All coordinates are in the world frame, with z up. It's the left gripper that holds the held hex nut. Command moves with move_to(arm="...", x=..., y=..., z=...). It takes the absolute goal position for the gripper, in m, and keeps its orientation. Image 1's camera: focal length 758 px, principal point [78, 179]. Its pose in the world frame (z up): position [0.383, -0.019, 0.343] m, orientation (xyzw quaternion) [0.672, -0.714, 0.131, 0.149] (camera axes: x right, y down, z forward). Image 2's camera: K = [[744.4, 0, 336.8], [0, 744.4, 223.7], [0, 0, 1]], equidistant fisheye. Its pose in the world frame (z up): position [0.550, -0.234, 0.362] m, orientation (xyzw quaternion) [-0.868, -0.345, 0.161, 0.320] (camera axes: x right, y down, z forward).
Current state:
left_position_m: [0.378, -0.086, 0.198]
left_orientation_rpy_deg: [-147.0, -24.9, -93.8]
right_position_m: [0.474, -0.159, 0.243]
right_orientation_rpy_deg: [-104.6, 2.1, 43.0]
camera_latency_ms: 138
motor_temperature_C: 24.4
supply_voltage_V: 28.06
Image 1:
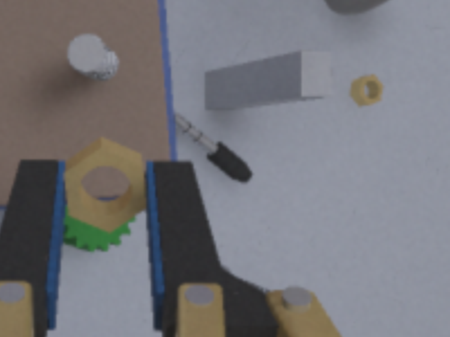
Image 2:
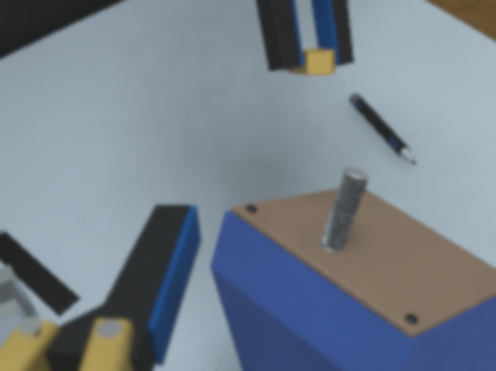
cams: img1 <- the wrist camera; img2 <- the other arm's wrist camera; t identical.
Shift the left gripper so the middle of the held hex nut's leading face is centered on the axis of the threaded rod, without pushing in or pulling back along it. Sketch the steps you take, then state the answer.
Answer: Now at [0.378, -0.086, 0.198]
Move by [0.030, 0.006, -0.003]
x: 0.378 + 0.030 = 0.408
y: -0.086 + 0.006 = -0.080
z: 0.198 - 0.003 = 0.195
Answer: move_to(arm="left", x=0.408, y=-0.080, z=0.195)

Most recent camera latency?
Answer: 138 ms
